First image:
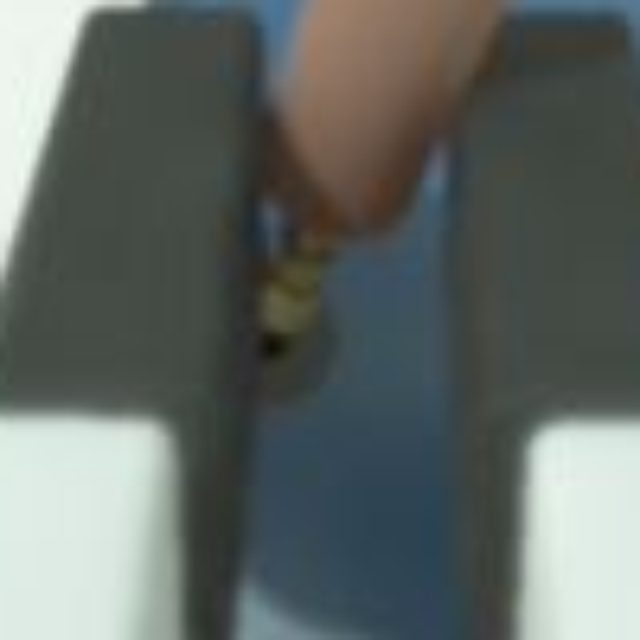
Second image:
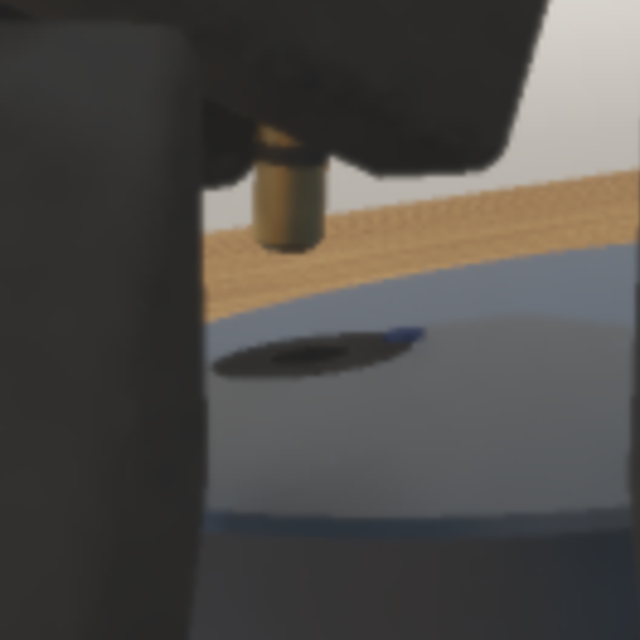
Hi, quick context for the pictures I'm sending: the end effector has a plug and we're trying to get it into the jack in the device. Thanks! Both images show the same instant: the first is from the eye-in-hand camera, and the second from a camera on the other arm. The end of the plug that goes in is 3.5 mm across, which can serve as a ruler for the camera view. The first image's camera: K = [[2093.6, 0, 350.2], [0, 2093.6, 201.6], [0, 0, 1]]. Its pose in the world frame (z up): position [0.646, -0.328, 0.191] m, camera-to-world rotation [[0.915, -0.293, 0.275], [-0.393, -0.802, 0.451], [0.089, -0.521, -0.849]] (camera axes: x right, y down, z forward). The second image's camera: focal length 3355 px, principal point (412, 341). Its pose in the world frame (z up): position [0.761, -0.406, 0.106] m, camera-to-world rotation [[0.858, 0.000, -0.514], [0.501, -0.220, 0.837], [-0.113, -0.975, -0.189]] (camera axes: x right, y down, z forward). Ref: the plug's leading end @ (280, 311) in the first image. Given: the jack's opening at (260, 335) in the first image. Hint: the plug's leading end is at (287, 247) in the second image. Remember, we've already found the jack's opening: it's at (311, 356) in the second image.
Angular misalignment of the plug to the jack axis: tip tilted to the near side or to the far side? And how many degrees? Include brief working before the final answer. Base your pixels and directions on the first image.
If it were straight, the plug would be seen about 29° from end-on
It's seen about 36° from end-on
Its top leans 36 - 29 = 7° to the far side, so its tip points to the near side
Final answer: Near side, 7°
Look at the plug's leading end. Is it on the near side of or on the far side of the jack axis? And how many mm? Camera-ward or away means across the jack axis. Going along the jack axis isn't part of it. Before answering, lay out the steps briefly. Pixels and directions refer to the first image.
The first image: tip at (280, 311), jack at (260, 335)
The second image: tip at (287, 247), jack at (311, 356)
Let g be the gap along the axis, d the offset away from the first image's camera, and s the offset to the right in the first image
s ≈ 1.0 mm
In the first image it looks 1.6 mm out along the axis: 0.47 g + 0.88 d - 0.01 s = 1.6
In the second image it looks 5.2 mm out along the axis: 0.98 g + 0.09 d - 0.17 s = 5.2
Solving: g = 5.6 mm, d = -1.2 mm
Final answer: Near side, 1.2 mm
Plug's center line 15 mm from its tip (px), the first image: (340, 160)
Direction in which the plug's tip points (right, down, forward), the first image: [-0.24, 0.59, 0.77]
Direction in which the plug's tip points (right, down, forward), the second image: [-0.06, 0.97, 0.25]
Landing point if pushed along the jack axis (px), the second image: (301, 363)
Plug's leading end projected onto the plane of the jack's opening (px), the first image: (275, 354)
